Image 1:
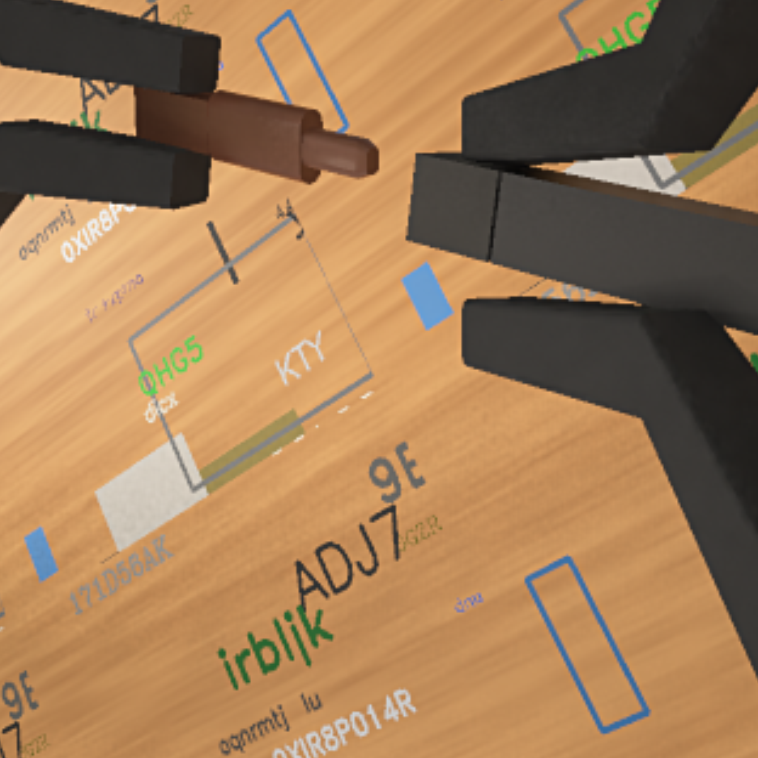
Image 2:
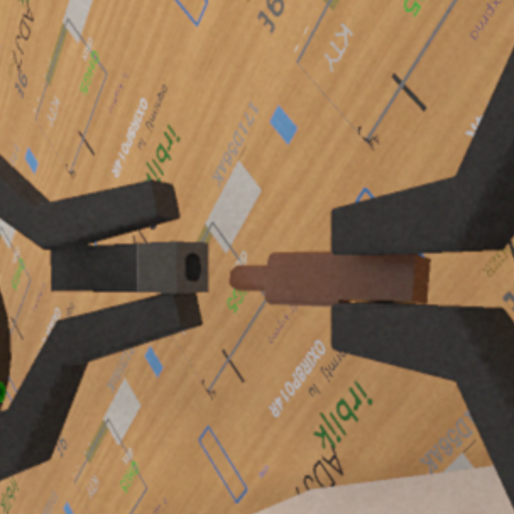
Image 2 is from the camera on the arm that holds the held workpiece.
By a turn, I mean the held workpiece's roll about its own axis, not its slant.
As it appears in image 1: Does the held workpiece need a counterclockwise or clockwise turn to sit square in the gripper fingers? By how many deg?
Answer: Clockwise, 8 degrees
